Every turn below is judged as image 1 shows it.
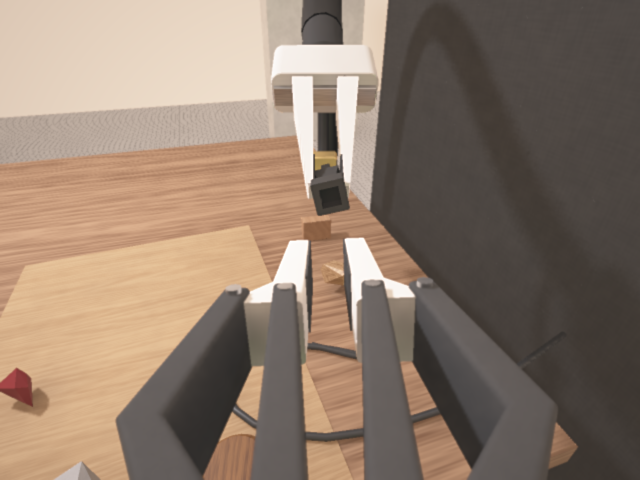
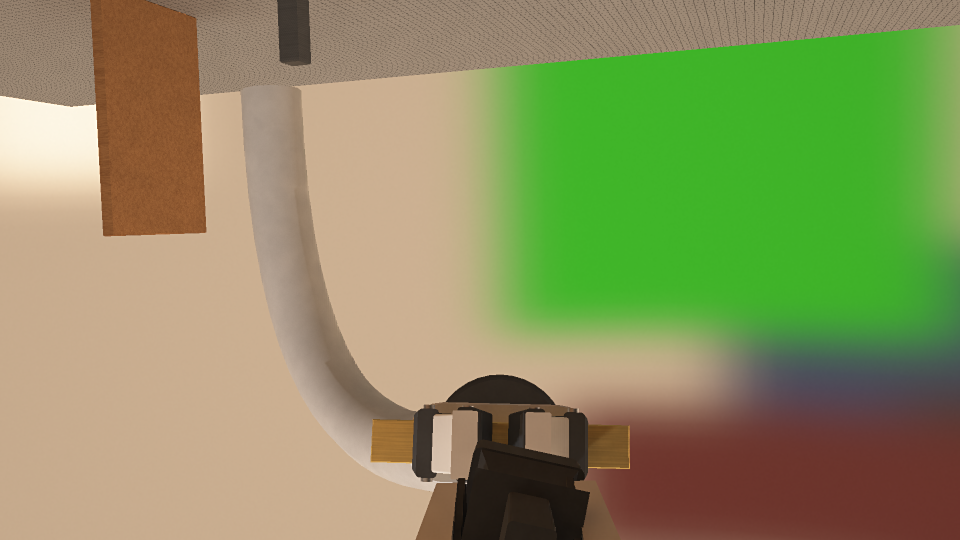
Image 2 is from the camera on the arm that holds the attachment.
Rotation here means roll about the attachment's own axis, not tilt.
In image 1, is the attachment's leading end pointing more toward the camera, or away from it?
Toward
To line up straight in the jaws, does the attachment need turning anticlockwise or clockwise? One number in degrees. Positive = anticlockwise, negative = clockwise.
-13.0
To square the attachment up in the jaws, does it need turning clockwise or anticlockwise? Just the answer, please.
Clockwise
